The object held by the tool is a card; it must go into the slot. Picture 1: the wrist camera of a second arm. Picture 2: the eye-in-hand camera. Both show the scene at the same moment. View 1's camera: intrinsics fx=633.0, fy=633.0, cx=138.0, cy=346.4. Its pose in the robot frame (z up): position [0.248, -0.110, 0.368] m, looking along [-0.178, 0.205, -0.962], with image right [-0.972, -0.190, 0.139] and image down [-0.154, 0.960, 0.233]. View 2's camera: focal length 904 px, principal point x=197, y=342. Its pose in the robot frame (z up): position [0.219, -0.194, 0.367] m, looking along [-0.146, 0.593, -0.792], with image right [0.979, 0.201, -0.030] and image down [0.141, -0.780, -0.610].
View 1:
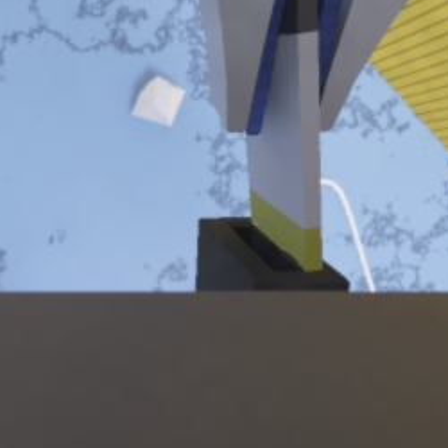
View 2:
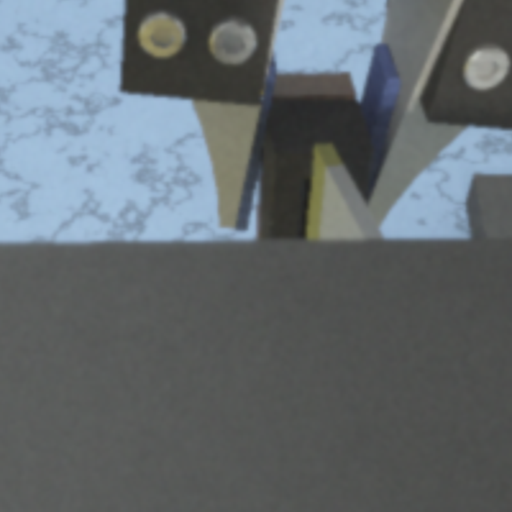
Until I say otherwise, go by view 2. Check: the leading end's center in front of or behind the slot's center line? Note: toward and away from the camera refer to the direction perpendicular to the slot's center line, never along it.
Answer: In front
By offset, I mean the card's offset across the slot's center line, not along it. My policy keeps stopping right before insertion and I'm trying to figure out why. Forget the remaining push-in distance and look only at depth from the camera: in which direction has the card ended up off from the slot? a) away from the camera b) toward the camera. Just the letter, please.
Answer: b
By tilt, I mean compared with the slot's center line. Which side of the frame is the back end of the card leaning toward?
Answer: Right
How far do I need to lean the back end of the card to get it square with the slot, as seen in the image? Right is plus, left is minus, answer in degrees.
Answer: -9°
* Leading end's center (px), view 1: x=282, y=243
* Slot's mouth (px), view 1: x=262, y=243
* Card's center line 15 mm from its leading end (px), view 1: x=277, y=132
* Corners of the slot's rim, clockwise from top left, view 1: x=229, y=222, x=251, y=222, x=304, y=269, x=277, y=270
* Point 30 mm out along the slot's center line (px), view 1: x=283, y=18
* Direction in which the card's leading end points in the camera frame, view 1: [0.15, 0.89, 0.44]
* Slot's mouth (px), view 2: x=312, y=262
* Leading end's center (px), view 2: x=315, y=226
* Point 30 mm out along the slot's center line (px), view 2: x=340, y=419
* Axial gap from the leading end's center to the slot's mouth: 2 mm
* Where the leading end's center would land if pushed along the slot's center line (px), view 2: x=313, y=218
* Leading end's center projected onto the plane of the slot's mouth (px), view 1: x=281, y=257
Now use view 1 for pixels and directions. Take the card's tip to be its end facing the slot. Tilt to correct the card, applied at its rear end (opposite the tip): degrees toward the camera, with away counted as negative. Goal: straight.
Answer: -3°
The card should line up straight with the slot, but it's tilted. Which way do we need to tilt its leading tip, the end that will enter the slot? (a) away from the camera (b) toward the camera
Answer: b
